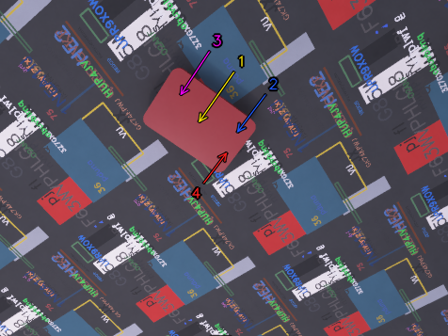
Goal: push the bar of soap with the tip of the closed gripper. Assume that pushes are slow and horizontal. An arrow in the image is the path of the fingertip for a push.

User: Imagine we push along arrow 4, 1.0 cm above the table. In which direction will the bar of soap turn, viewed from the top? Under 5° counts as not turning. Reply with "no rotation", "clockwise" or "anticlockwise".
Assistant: anticlockwise
